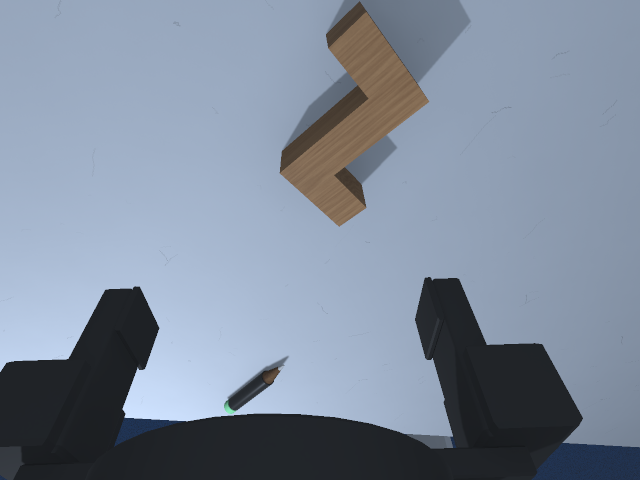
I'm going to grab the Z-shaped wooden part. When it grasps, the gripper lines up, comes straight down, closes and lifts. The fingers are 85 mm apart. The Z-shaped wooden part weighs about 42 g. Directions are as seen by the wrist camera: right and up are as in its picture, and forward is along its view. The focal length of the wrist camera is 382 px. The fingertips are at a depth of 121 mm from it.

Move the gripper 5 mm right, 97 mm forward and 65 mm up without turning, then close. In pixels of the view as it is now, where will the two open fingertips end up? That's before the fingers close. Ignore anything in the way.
[235, 164] and [384, 159]

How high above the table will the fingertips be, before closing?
7 mm

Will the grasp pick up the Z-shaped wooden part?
Yes.

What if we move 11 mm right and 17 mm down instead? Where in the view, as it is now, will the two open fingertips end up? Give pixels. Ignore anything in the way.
[185, 361] and [453, 352]
